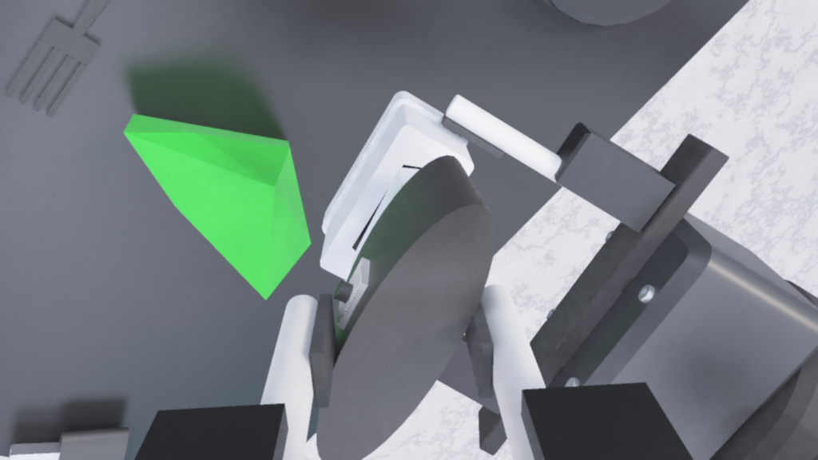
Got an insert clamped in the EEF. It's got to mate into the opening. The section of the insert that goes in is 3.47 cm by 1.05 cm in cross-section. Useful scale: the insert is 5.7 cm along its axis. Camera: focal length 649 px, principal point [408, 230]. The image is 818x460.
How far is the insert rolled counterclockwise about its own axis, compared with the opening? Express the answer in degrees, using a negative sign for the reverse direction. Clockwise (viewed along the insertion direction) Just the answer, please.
4
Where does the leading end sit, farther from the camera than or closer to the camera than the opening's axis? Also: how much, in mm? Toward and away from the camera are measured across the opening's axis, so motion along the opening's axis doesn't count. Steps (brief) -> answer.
Leading end at [394, 220], opening at [394, 216]
Gap along the axis ≈ 8.5 mm
Pushed straight in, it lands at [393, 207]
Its miss has a component of 9.0 px closer to the camera
Scale that way ≈ 3.52 px/mm
Offset = 9.0 / 3.52 = 2.6 mm
Final answer: closer, 2.6 mm
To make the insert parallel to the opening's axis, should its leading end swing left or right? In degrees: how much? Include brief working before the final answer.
Leading end at [394, 220]
50 mm back along its center line: [398, 325]
If it were straight, that would be at [398, 325]
The difference has a component of 0.0 px left
At about 5.53 px/mm, that's 0.0 / 5.53 = 0.0 mm
Its rear end leans asin(0.0 / 50) = 0° that way
Final answer: 0 deg
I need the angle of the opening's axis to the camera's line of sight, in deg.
22 deg
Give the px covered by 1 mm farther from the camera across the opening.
3.5
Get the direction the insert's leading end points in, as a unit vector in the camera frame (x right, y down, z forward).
[-0.04, -0.40, 0.92]
